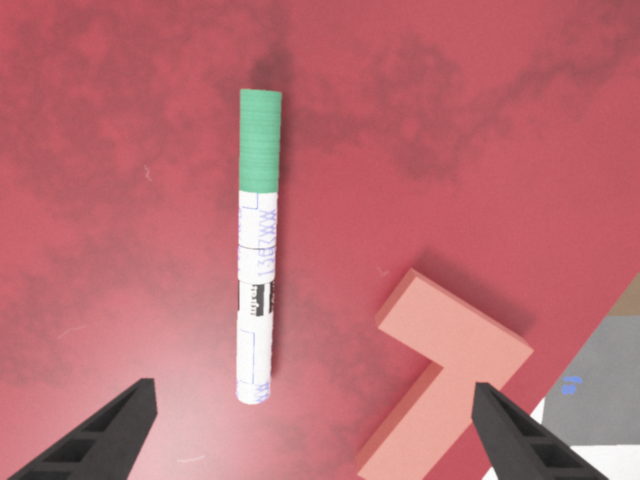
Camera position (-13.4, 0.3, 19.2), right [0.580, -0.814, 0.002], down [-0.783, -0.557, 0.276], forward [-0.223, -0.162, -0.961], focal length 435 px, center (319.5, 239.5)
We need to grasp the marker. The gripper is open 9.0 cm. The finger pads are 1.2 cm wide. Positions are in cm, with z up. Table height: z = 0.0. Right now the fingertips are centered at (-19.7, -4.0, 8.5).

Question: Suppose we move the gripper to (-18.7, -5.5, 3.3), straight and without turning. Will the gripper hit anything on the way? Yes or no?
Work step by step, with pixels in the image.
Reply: Path of the gripper's tip: (314, 398) to (361, 317)
Height above the table: 8.5 cm to 3.3 cm
Nothing is in the way.
Answer: No
